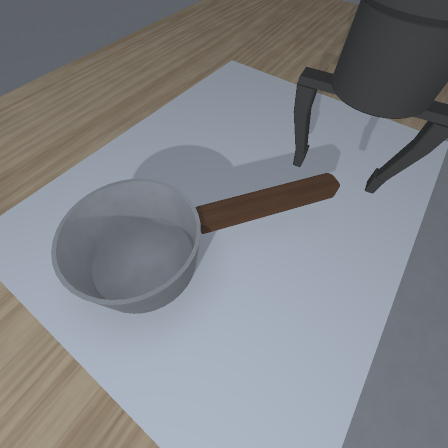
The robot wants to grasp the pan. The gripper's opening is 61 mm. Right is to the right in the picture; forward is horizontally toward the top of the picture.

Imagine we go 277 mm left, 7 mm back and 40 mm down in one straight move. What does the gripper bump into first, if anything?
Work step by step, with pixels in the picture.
Path of the gripper's tip: (333, 174) to (57, 201)
Height above the table: 63 mm to 23 mm
After 82 mm, a finger hits the pan at (279, 189).
Answer: The pan
